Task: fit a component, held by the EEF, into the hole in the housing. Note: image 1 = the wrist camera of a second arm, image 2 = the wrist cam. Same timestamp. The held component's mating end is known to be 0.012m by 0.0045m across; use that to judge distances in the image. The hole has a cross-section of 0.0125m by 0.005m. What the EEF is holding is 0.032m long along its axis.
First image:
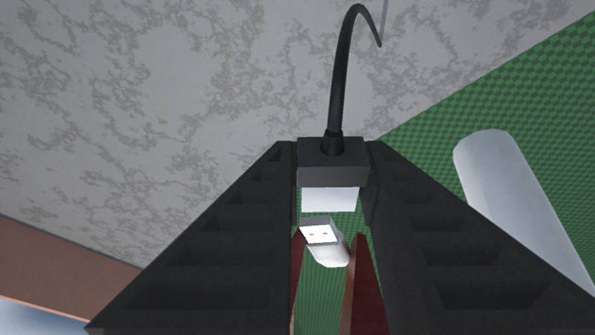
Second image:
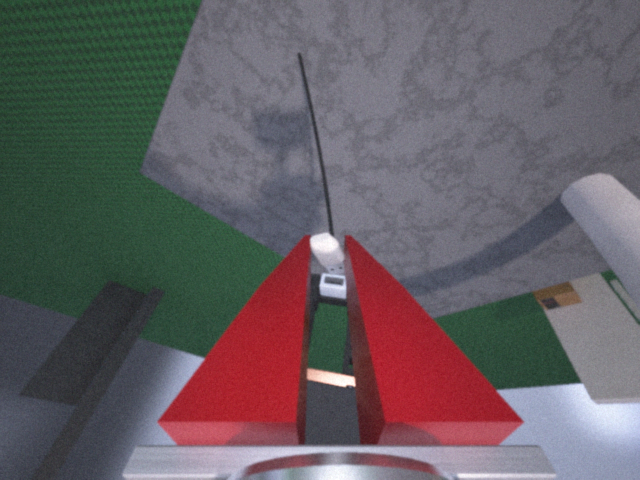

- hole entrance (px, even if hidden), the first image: (326, 200)
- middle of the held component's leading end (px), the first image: (314, 220)
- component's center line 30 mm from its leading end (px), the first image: (335, 258)
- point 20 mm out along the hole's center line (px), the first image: (323, 233)
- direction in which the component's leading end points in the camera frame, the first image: [-0.34, -0.66, -0.67]
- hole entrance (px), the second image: (334, 280)
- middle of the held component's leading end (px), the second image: (339, 271)
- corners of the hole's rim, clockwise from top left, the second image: (325, 276), (343, 278), (342, 285), (324, 282)
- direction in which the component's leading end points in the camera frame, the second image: [0.39, 0.64, 0.66]
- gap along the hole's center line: 12 mm
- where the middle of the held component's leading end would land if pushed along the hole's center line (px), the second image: (339, 281)
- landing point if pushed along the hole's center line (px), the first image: (315, 199)

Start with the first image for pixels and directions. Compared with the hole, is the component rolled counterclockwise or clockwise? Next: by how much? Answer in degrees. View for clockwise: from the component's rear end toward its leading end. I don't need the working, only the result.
counterclockwise, 8.5 deg

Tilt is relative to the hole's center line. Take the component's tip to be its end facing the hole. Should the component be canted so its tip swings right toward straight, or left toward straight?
Right

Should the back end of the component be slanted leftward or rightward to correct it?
It should be slanted leftward.

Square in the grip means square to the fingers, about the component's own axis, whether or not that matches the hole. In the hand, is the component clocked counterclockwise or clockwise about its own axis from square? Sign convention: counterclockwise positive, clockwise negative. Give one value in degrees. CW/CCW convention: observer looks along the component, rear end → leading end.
-3.8

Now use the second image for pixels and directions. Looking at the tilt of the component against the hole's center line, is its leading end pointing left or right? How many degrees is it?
right, 19.5 deg

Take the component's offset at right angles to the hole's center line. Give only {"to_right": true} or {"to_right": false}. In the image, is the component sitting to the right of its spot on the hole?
{"to_right": true}
